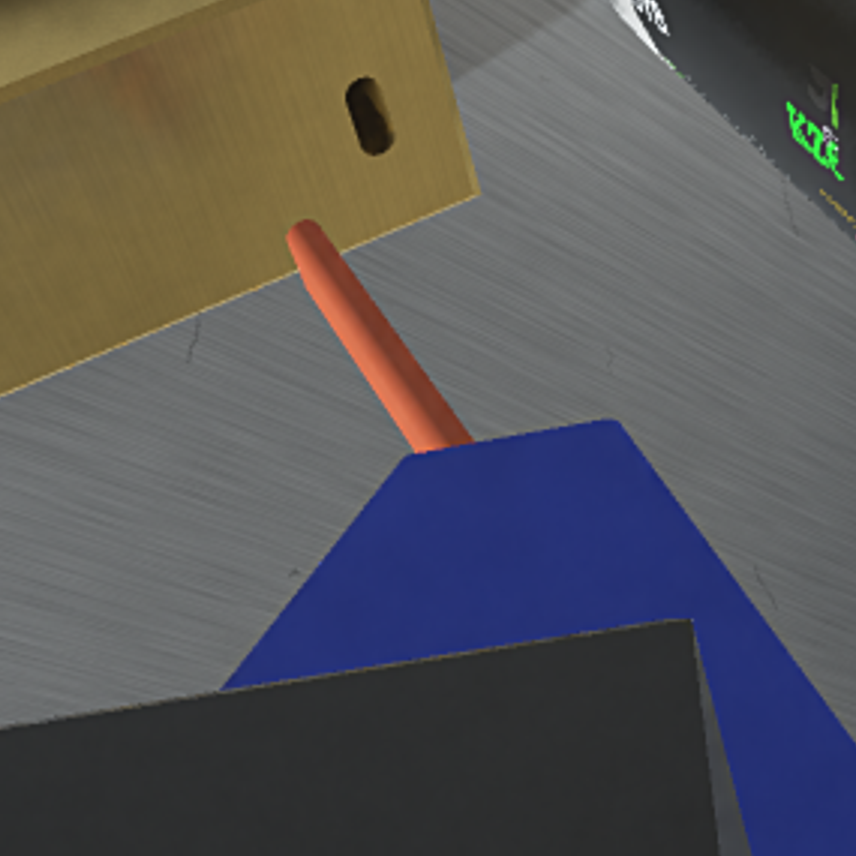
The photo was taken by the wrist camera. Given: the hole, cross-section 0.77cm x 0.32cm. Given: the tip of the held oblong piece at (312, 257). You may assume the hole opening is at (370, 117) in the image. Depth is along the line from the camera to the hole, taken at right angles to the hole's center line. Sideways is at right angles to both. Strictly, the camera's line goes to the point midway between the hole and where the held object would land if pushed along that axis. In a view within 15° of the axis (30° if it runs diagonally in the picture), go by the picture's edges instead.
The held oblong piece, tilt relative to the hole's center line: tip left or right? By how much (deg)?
left, 3°
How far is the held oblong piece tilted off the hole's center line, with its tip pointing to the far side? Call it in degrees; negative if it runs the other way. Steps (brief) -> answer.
Tip at (312, 257)
20 mm back along its center line: (408, 396)
If it were straight, that would be at (397, 407)
The difference has a component of 2.9 px to the near side
At about 11.16 px/mm, that's 2.9 / 11.16 = 0.3 mm
Its tail end leans asin(0.3 / 20) = 1° that way, so its tip points to the far side
Answer: 1
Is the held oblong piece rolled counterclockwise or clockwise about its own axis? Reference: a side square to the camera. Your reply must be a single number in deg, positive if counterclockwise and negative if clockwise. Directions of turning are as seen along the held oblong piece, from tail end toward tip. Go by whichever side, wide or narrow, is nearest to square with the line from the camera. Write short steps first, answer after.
Across its tip, its midline runs from (296, 265) to (328, 249)
Square to the camera, that would run from (297, 267) to (327, 247)
So it's rolled about 11° clockwise
Answer: -11
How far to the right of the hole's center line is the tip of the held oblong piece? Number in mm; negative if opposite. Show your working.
Tip at (312, 257), hole at (370, 117)
Gap along the axis ≈ 16.1 mm
Pushed straight in, it lands at (257, 160)
Its miss has a component of 118.4 px left
Scale that way ≈ 11.9 px/mm
Offset = 118.4 / 11.9 = 9.9 mm
Answer: -9.9
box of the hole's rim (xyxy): [345, 77, 395, 155]
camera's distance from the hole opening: 14.5 cm
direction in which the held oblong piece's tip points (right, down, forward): [-0.40, -0.54, 0.75]
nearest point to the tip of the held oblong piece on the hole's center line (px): (435, 209)
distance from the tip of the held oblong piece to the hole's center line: 10.2 mm
